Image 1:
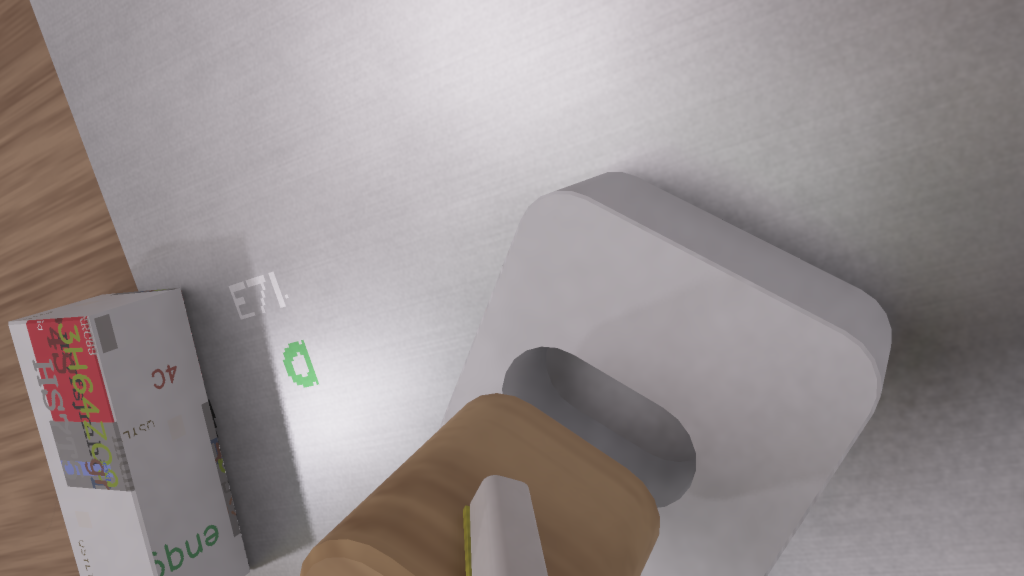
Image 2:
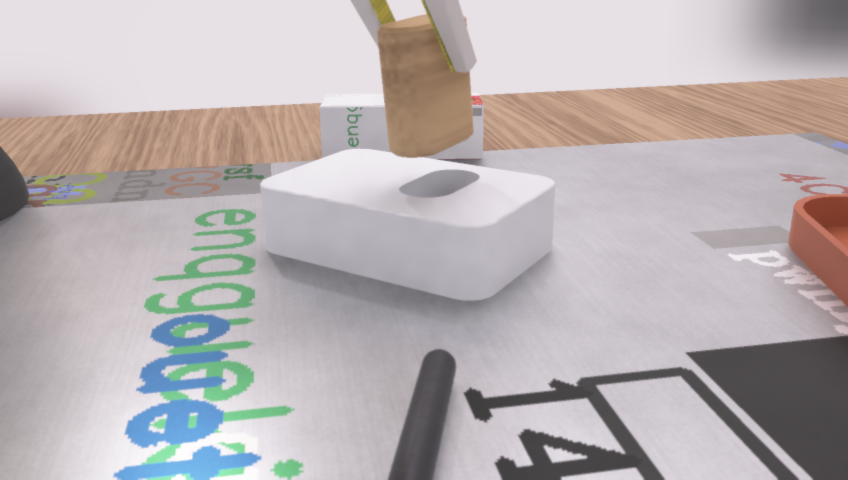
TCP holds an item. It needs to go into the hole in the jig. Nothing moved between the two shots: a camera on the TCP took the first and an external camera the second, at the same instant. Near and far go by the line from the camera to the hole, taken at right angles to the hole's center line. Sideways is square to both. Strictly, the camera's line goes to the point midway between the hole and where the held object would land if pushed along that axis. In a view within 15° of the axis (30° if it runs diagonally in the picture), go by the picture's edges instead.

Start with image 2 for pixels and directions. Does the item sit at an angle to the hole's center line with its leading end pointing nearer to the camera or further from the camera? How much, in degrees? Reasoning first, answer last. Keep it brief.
If it were straight, the item would be seen about 76° from end-on
It's seen about 75° from end-on
Its rear end leans 76 - 75 = 1° nearer to the camera, so its leading end points further from the camera
Answer: 1° further
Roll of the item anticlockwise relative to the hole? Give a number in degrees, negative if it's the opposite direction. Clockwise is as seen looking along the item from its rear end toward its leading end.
-5
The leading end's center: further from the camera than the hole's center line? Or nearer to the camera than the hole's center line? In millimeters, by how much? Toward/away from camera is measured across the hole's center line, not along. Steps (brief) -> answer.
Image 2: leading end at x=432, y=144, hole at x=440, y=182
Image 1: leading end at x=555, y=475, hole at x=594, y=427
Let g be the gap along the axis, d the offset away from image 2's camera, and s the offset to the right in image 2
s ≈ -2.3 mm
In image 2 it looks 11.4 mm out along the axis: 0.96 g + 0.29 d = 11.4
In image 1 it looks 0.7 mm across the axis (right is positive): -0.7 d - 0.72 s = 0.7
Solving: g = 11.5 mm, d = 1.4 mm
Answer: 1.4 mm further
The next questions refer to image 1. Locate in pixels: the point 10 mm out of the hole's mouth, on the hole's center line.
x=567, y=456
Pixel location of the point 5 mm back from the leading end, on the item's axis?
x=541, y=495
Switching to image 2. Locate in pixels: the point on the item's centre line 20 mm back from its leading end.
x=426, y=76
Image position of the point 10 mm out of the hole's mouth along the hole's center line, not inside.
x=440, y=150
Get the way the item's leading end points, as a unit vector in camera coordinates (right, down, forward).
[0.08, 0.93, 0.36]
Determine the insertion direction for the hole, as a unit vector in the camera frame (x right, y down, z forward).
[0.01, 0.94, 0.34]
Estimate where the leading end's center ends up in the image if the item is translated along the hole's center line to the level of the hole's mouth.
x=432, y=181
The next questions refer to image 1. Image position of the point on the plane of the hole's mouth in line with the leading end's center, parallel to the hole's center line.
x=587, y=441
